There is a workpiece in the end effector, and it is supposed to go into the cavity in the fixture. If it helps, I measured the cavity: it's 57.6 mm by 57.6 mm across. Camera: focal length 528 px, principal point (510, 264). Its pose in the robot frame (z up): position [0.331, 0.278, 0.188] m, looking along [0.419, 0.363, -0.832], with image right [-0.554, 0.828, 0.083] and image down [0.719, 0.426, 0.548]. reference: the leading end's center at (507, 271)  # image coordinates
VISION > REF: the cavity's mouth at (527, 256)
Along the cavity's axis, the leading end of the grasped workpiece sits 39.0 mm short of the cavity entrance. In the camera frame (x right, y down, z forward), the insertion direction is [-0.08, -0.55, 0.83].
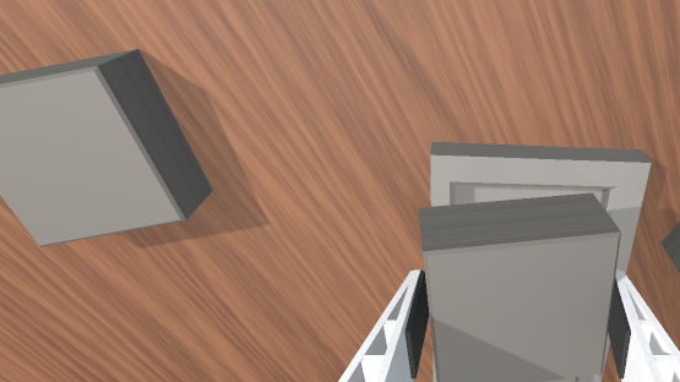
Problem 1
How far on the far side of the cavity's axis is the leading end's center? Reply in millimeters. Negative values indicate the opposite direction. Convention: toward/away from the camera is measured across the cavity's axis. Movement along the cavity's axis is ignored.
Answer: -21.2

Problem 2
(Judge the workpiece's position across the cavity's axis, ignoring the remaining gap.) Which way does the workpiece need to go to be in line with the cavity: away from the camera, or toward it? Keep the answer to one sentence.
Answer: It needs to go away from the camera.

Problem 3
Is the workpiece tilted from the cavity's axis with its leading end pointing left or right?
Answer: left

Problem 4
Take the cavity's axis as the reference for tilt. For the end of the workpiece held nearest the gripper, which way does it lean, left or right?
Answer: right

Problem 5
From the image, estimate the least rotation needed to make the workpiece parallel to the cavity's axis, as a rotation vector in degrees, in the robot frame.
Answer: [5, 3, 0]

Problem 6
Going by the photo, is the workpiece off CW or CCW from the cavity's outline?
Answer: It's off 4° CCW.

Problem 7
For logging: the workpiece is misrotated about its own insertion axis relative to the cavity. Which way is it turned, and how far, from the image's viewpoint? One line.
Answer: counterclockwise 4 degrees

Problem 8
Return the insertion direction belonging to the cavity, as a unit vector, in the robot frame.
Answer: [0.00, 0.00, -1.00]

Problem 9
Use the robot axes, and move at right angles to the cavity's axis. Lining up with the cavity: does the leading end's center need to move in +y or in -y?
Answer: +y

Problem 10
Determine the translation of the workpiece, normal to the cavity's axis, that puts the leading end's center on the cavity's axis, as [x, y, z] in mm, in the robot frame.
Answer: [10.3, 20.1, 0.0]

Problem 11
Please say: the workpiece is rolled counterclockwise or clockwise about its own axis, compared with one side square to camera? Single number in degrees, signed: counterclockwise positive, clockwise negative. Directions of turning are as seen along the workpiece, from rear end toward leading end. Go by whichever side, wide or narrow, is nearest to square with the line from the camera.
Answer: -15
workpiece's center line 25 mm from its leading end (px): (524, 322)
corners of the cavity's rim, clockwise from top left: (455, 187), (611, 191), (588, 313), (453, 313)
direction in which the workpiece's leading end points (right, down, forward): [-0.19, -0.54, 0.82]
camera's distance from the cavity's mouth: 20.8 cm
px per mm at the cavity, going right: 2.5
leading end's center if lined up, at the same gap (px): (540, 318)
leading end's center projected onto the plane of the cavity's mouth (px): (499, 212)
